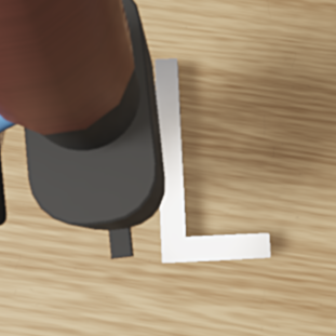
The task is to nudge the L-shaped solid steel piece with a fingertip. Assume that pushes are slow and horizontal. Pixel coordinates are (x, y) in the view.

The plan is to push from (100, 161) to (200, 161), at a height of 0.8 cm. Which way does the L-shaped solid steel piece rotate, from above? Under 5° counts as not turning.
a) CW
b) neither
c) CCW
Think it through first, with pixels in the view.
In the view, it goes mostly right.
The center of mass is at (186, 185).
The push's line passes above the center of mass.
Pushing right, above the center of mass, turns it clockwise.
Answer: a
